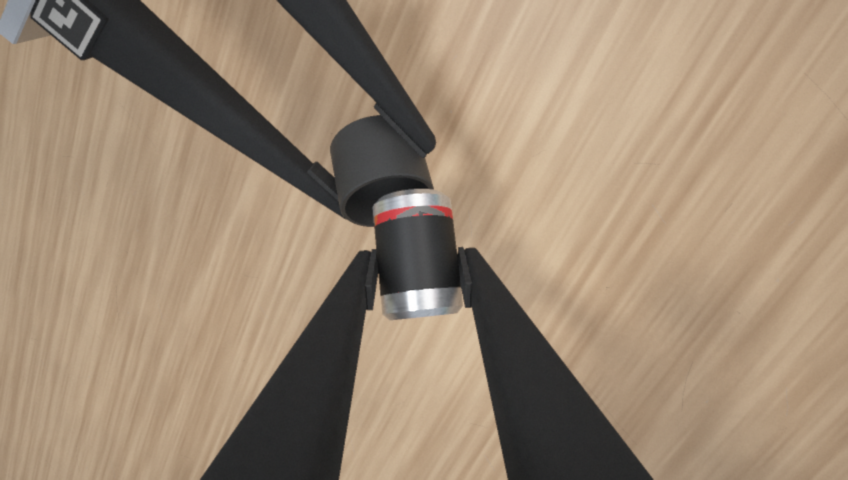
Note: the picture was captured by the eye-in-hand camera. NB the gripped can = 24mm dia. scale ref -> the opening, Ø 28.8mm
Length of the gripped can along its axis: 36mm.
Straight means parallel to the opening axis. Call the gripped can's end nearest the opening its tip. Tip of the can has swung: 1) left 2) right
2
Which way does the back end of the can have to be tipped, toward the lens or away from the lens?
Toward the lens
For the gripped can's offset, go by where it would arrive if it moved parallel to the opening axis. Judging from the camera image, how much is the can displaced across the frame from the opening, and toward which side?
7 mm toward the right
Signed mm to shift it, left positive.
7 mm
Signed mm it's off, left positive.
-7 mm
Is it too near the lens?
Yes
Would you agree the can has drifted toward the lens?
Yes
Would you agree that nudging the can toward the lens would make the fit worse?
Yes
